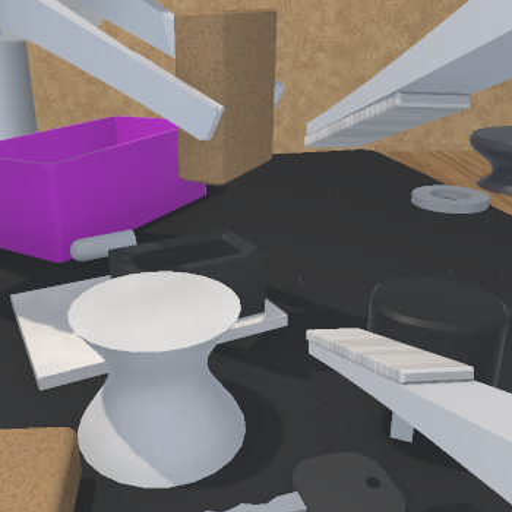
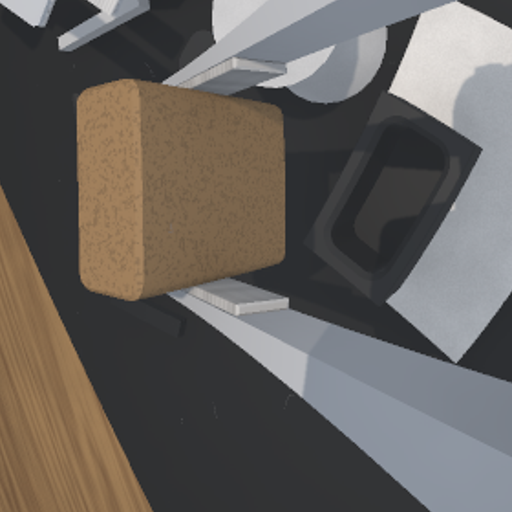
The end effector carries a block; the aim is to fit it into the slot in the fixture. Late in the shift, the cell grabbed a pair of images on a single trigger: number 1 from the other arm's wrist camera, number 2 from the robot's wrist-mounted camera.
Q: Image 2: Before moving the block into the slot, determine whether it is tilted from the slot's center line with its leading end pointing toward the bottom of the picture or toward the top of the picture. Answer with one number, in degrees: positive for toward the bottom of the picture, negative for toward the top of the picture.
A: +2
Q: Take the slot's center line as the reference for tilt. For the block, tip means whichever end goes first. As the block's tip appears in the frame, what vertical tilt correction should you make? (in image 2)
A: Tip tilted up
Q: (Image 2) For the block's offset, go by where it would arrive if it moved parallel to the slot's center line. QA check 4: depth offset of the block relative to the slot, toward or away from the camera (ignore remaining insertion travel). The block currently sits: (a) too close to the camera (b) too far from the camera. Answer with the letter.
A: b
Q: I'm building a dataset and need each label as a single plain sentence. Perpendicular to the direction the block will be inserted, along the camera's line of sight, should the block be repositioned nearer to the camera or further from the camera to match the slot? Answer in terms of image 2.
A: It should be repositioned nearer to the camera.
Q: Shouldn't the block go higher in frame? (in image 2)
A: No
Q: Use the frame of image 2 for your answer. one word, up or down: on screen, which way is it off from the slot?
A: up
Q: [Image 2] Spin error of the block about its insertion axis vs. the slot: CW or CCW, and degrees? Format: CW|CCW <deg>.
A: CCW 33
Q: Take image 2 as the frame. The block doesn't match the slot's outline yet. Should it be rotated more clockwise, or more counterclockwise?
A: It should be rotated more clockwise.
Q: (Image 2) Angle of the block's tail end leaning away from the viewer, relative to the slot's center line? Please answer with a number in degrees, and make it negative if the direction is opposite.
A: +1
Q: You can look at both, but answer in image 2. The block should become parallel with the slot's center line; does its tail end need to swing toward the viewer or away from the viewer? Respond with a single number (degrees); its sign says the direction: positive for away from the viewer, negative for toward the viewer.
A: -1
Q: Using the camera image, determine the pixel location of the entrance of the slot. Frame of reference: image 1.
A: (185, 250)
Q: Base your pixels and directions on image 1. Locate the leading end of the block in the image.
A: (227, 168)
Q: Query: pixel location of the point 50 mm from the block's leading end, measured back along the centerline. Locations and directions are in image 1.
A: (228, 25)
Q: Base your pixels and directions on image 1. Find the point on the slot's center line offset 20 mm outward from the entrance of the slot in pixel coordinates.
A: (183, 206)
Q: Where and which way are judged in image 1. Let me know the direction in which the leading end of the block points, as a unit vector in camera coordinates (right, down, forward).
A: [0.03, 0.93, 0.37]
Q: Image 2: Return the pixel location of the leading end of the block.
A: (257, 184)
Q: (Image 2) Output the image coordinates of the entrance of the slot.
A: (384, 200)
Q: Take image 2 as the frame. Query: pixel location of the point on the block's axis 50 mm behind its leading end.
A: (122, 189)
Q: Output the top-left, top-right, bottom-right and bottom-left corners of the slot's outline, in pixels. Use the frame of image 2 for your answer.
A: (389, 115), (450, 154), (375, 281), (322, 239)
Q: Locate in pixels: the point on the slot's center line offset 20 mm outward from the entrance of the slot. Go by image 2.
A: (366, 205)
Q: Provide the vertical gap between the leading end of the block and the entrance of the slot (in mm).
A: 39.8 mm
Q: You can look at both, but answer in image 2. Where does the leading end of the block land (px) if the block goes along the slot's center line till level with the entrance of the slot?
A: (315, 179)
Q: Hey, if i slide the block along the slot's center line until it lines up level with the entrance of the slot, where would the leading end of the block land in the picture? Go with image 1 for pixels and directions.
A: (228, 267)
